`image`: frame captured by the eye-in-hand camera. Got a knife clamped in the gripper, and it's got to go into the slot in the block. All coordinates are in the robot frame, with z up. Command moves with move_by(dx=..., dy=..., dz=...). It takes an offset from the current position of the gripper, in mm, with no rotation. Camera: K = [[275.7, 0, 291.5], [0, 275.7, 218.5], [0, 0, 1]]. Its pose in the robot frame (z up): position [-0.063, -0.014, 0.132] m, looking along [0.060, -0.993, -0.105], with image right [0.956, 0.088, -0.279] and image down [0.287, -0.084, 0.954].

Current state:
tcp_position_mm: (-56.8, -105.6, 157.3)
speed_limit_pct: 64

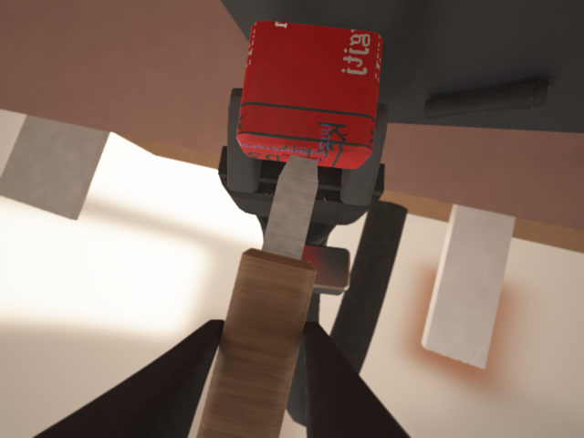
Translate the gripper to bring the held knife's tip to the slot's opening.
move_by(dx=-0.2, dy=-9.8, dz=-3.1)
